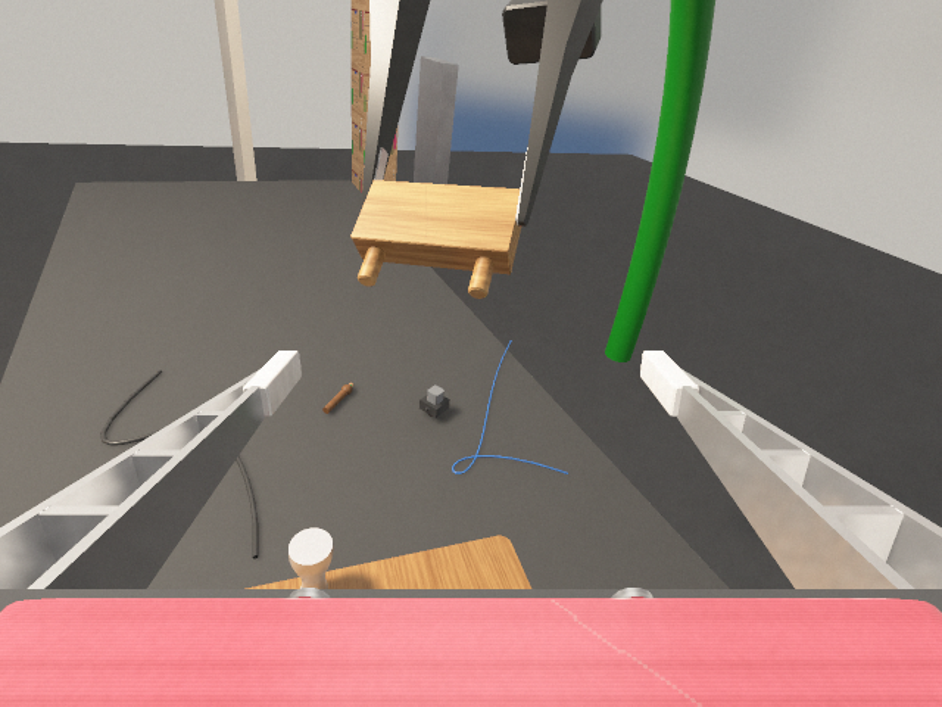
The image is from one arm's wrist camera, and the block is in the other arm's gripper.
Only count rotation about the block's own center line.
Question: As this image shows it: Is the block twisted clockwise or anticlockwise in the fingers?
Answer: clockwise
